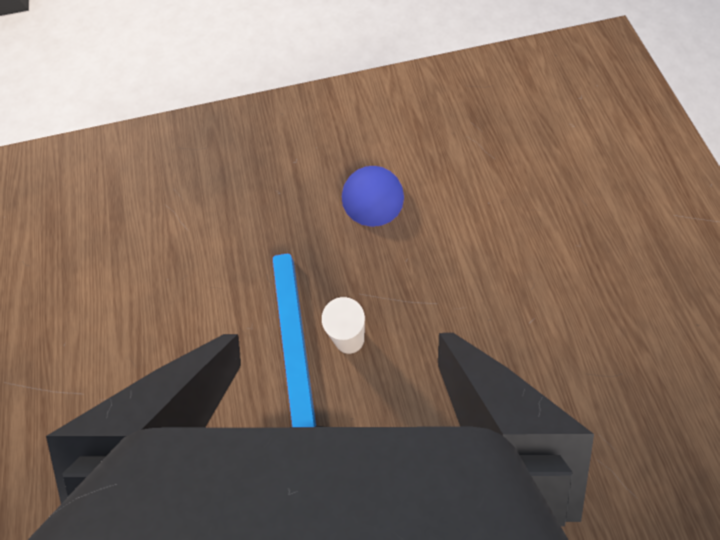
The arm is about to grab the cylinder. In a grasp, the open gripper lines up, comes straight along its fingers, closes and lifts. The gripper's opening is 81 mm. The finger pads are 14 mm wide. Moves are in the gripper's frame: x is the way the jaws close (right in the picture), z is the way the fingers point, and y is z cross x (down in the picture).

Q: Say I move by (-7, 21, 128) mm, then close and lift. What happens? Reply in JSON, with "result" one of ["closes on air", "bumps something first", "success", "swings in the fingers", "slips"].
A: {"result": "success"}

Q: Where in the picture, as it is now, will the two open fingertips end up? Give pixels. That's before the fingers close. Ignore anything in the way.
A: (287, 303) and (394, 302)

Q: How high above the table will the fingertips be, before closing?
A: 93 mm

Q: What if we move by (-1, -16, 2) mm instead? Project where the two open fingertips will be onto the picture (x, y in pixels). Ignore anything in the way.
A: (236, 311) and (436, 310)

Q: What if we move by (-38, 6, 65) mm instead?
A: (212, 311) and (350, 310)

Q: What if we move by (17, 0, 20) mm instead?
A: (289, 330) and (465, 329)

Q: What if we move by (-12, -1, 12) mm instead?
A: (221, 336) and (405, 335)

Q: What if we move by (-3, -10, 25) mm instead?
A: (248, 307) and (421, 306)

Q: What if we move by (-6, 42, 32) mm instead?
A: (255, 397) and (411, 396)

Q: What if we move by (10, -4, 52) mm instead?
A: (288, 302) and (437, 301)

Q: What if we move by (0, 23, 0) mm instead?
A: (244, 399) and (436, 398)
